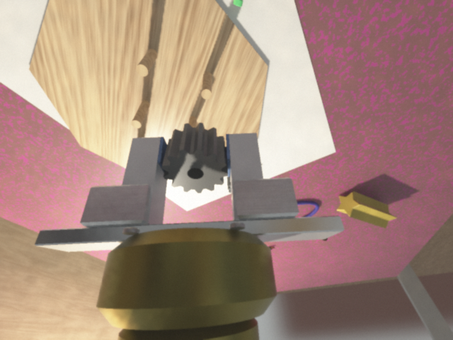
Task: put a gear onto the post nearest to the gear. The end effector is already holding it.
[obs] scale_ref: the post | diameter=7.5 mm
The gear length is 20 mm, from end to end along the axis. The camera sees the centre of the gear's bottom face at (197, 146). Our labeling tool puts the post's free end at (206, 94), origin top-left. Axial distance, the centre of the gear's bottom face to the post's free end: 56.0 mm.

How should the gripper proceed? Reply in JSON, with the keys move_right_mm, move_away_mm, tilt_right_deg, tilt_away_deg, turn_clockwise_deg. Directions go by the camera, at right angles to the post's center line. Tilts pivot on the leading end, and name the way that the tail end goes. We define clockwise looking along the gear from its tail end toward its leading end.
{"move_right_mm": 2.9, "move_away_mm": -2.4, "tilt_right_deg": 0, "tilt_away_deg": 0, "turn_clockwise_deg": 0}
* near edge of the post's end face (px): (206, 89)
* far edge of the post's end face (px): (206, 99)
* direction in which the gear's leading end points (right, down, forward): [-0.04, -0.72, 0.69]
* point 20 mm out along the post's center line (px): (205, 108)
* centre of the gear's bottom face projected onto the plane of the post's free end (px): (202, 97)
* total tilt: 0°
